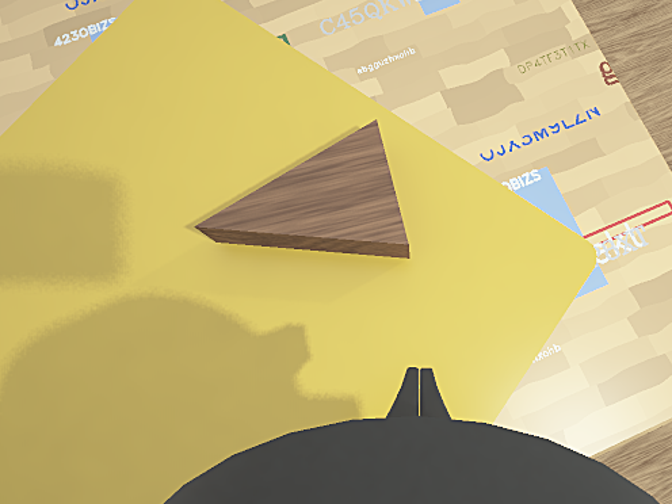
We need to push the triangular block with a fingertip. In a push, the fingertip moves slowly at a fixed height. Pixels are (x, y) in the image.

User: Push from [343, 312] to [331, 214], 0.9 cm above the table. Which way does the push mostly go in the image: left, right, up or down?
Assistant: up

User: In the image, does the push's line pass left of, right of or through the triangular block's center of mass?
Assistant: Through it

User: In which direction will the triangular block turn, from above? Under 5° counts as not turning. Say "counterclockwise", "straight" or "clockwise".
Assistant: straight
